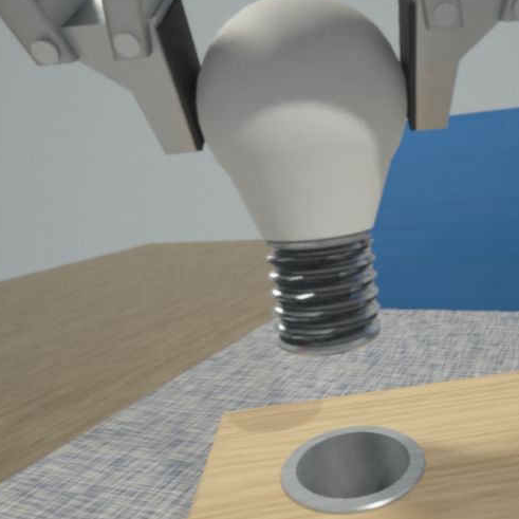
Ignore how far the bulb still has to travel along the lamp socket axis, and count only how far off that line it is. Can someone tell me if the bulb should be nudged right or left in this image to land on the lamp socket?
It should be nudged right.
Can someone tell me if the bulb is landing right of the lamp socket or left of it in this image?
It's landing left of it.
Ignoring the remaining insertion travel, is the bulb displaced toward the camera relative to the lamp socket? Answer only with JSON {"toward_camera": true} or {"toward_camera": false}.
{"toward_camera": false}
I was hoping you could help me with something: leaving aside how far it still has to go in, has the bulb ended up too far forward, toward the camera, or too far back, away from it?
back
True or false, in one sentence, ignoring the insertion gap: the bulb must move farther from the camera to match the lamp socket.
False, it must not move farther from the camera.
